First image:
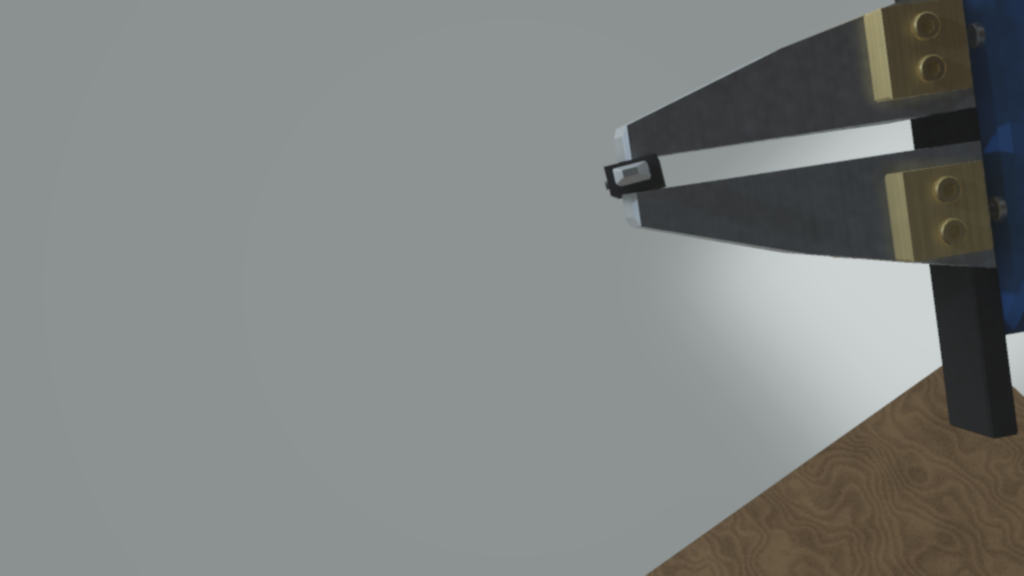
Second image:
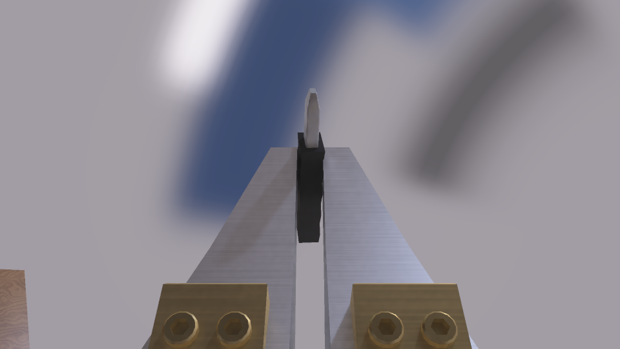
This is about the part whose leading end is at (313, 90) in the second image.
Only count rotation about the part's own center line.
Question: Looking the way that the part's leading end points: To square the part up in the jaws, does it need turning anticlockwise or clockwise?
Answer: anticlockwise
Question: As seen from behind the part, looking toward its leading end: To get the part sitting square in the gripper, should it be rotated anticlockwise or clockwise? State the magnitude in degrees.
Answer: 6° anticlockwise
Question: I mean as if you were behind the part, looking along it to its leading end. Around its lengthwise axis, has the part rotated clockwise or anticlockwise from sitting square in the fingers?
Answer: clockwise
